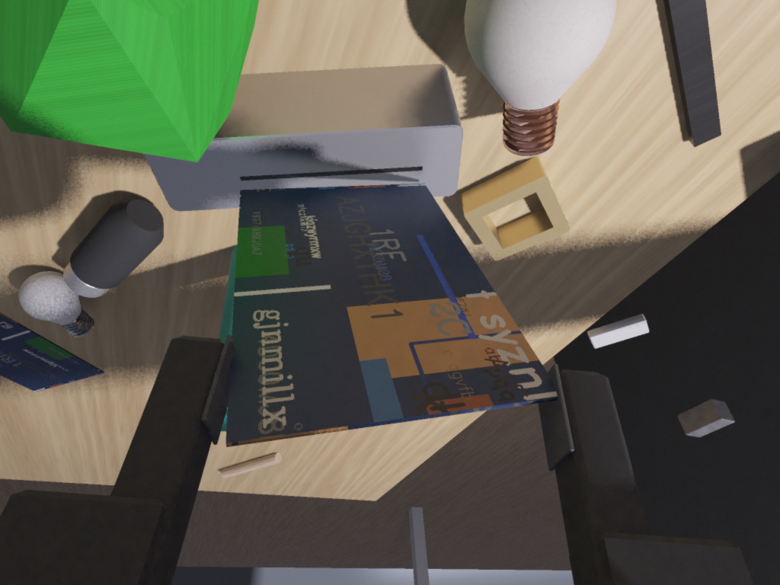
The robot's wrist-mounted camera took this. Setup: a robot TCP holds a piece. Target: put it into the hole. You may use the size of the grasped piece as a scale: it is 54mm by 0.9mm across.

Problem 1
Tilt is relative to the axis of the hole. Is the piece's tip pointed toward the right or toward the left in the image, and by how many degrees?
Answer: Toward the left, 8°
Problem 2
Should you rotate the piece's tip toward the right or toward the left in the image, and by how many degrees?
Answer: Toward the right, 8°
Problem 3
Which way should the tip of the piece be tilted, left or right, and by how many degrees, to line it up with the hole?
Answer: Right, 8 degrees
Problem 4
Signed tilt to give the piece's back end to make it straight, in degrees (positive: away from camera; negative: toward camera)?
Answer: +15°
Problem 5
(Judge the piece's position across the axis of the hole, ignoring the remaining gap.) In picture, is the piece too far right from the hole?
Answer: Yes
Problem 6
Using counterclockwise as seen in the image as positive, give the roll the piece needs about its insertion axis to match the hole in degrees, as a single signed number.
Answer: 7
